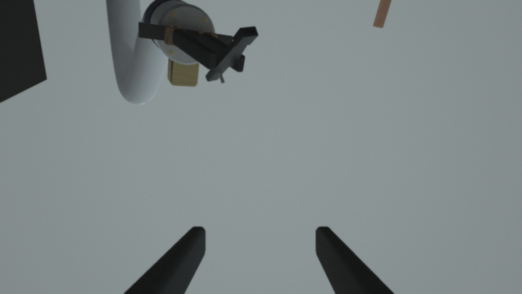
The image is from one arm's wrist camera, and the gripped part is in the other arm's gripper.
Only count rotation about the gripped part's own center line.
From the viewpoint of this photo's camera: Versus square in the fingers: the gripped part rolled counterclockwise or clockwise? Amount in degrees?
15° counterclockwise

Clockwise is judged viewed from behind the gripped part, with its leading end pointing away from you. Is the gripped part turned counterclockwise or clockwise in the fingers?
Clockwise

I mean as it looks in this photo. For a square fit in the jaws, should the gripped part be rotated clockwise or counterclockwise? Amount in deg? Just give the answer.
15° clockwise
